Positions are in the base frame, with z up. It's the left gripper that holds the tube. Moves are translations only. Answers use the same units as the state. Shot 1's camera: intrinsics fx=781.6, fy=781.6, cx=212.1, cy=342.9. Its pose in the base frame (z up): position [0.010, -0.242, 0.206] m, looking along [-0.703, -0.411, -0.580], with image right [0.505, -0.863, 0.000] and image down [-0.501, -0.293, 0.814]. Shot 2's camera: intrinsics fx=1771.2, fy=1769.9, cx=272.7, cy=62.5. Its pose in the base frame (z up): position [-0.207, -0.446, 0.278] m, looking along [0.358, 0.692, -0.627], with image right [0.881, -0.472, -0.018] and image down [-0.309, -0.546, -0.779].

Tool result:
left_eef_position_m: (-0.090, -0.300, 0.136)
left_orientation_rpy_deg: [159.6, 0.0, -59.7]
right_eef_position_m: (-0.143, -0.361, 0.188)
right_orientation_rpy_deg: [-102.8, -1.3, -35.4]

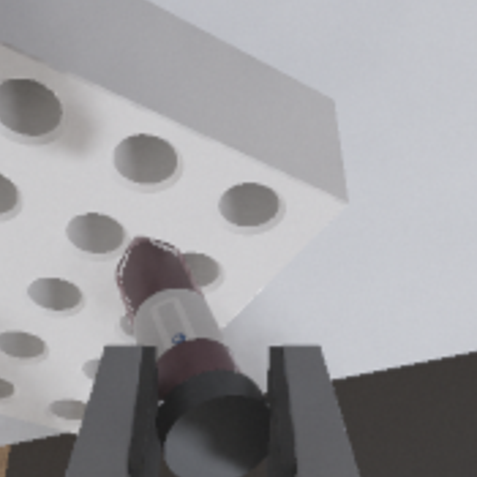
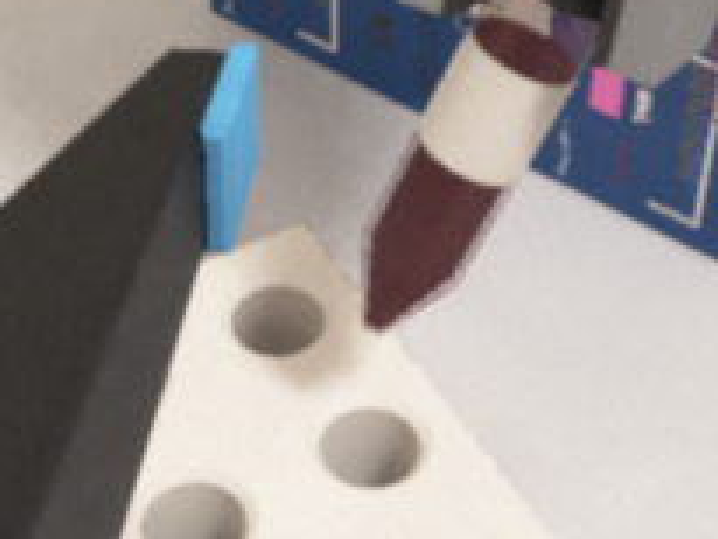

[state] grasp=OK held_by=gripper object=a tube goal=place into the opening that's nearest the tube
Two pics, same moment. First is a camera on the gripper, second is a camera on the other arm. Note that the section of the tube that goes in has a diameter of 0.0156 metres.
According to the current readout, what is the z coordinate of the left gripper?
0.136
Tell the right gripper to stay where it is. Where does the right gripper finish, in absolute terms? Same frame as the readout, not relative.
(-0.143, -0.361, 0.188)
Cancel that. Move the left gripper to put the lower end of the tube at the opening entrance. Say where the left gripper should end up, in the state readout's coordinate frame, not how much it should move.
(-0.090, -0.300, 0.110)
